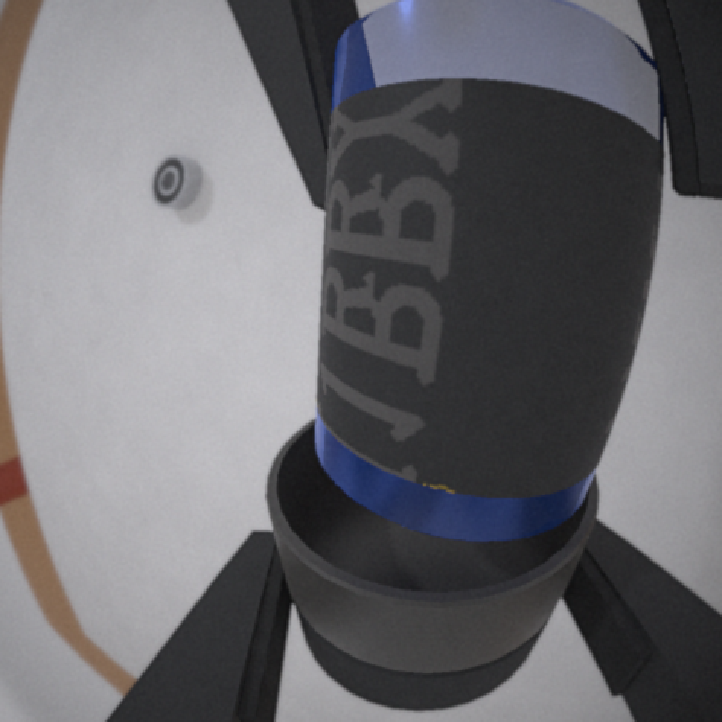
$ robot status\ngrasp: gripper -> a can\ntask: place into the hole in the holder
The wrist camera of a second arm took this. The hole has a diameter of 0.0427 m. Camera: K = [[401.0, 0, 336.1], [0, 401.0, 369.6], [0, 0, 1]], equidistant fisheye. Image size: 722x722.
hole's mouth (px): (434, 462)
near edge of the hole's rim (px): (417, 591)
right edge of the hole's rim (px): (584, 465)
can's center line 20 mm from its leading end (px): (482, 300)
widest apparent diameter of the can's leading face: 240 px
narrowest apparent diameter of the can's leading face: 133 px
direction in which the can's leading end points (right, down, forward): [-0.06, 0.93, 0.37]
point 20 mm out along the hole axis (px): (437, 318)
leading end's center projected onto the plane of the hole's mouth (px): (451, 469)
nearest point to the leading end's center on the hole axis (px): (435, 447)
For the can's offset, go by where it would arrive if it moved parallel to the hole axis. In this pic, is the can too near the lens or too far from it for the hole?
Too near
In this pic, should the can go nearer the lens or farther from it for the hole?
Farther
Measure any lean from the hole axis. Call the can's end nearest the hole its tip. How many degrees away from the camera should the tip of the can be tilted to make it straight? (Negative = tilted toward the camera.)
3.5°
